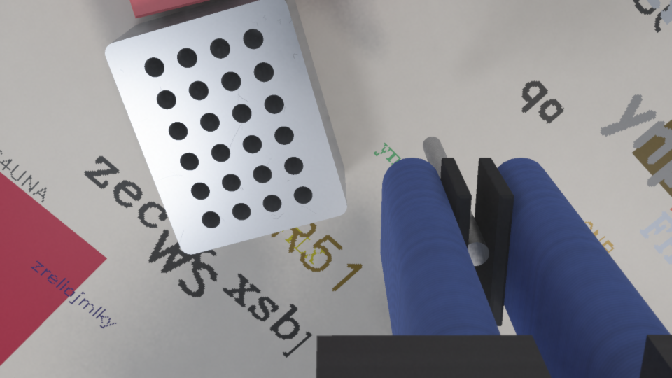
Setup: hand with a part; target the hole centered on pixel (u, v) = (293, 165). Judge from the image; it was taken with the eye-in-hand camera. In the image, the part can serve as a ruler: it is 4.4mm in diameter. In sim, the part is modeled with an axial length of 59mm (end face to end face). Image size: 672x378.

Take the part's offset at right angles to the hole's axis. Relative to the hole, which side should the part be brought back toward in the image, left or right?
Left

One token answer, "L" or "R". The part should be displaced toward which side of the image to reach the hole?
L

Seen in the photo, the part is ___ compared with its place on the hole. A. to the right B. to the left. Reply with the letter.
A

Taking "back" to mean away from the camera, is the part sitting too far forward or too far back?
too far forward
